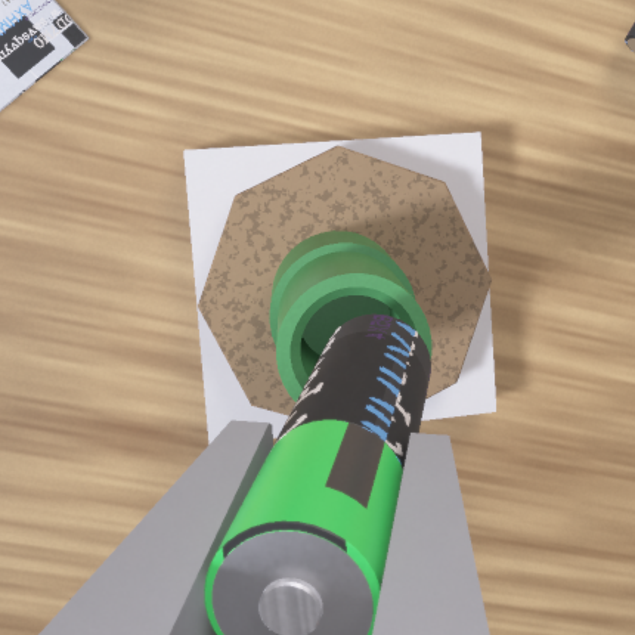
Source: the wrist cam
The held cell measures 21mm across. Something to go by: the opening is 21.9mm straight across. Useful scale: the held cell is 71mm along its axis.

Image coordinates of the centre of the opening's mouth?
[355, 350]

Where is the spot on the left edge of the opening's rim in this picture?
[300, 352]

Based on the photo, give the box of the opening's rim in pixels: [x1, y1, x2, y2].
[300, 296, 408, 403]

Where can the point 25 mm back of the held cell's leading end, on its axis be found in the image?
[356, 424]

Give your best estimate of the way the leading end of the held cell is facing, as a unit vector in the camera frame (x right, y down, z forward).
[0.06, -0.22, 0.97]

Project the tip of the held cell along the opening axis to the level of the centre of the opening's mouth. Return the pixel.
[373, 354]

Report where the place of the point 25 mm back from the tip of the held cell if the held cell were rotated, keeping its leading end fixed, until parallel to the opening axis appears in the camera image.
[392, 402]

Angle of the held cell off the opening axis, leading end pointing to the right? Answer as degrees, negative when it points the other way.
+14

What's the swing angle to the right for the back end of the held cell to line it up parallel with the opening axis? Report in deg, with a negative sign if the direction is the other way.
+14

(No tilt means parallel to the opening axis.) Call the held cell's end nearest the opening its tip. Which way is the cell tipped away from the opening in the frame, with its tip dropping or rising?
rising

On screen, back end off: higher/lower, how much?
Lower, 8°
